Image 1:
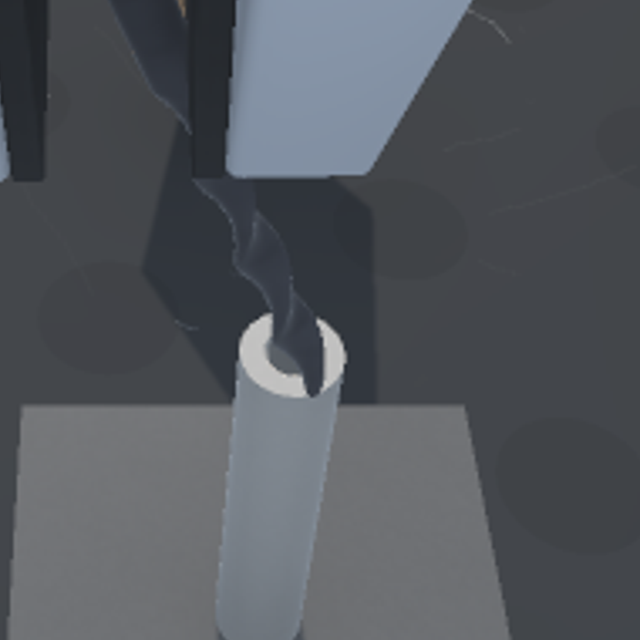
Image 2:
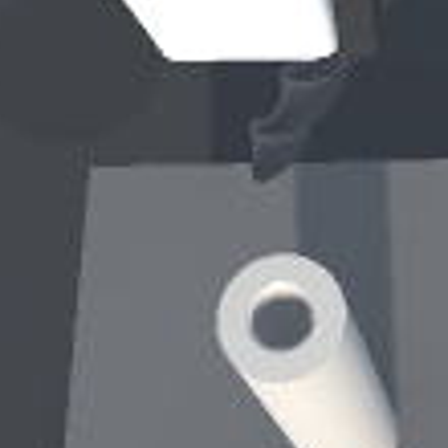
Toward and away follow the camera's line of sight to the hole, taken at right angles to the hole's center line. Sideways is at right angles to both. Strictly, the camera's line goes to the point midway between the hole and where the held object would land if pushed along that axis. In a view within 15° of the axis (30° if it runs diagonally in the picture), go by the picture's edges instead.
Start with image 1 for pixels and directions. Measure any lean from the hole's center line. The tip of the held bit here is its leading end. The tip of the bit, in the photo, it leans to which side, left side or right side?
right
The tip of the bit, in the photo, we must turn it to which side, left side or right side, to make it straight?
left
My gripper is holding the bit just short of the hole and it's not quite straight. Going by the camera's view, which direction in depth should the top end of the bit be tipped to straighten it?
Away from the camera
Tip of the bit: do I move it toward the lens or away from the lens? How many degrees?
Toward the lens, 6°
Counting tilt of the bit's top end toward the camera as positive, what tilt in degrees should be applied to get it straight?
-6°
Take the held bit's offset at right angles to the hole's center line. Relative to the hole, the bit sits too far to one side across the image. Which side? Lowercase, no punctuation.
right
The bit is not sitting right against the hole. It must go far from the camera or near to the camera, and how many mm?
Far from the camera, by 6.9 mm.
